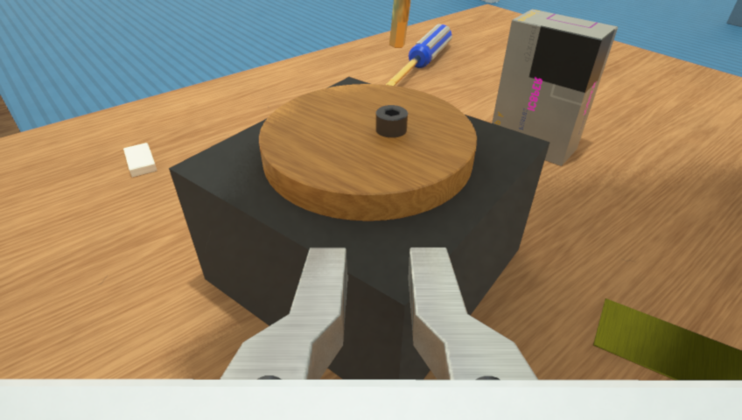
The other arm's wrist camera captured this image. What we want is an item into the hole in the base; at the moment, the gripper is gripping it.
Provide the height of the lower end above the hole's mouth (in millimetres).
28
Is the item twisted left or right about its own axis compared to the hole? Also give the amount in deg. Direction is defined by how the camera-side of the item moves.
Can't tell exactly from this view: somewhere between 21 degrees left and 8 degrees right. A closer look or another angle would help.
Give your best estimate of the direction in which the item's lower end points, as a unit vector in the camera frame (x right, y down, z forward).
[-0.08, 0.74, 0.67]
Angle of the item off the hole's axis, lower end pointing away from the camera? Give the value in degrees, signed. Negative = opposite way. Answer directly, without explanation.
3
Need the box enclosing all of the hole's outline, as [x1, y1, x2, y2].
[384, 108, 399, 115]
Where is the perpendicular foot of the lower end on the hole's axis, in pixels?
[394, 46]
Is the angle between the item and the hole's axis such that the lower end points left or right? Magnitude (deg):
4 degrees left
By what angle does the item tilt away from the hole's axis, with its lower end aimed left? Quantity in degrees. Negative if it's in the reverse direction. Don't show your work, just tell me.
4
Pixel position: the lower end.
[396, 45]
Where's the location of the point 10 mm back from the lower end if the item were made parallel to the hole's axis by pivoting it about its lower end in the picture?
[398, 18]
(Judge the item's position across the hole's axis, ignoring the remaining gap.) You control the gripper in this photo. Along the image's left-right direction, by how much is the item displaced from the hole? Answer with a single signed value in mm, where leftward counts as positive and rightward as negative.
-1 mm
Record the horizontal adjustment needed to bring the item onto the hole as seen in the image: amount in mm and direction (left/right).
1 mm left
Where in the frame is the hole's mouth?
[391, 111]
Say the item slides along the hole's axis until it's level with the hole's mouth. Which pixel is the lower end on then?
[394, 110]
